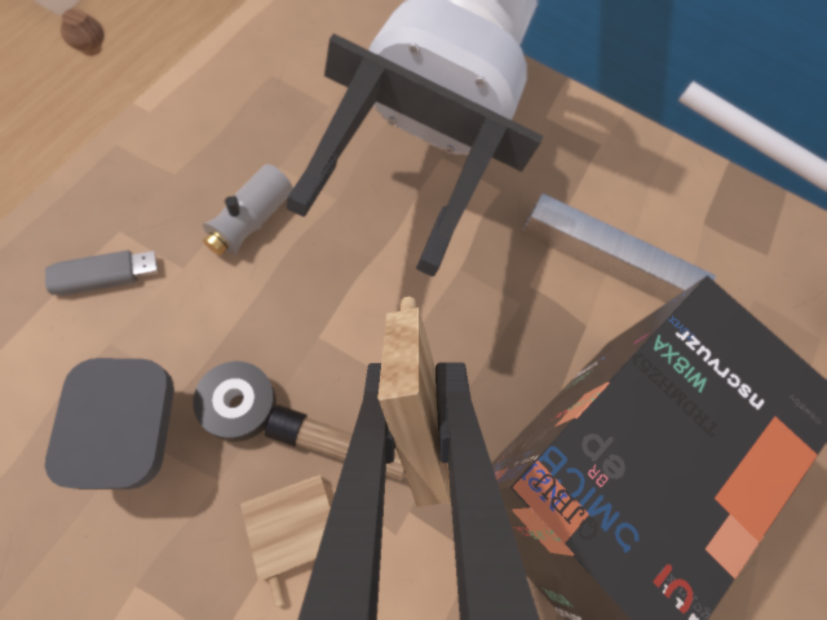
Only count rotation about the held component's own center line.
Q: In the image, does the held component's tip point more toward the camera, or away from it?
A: away

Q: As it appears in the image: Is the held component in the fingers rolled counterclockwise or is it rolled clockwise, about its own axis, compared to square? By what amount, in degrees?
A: counterclockwise, 12.5°
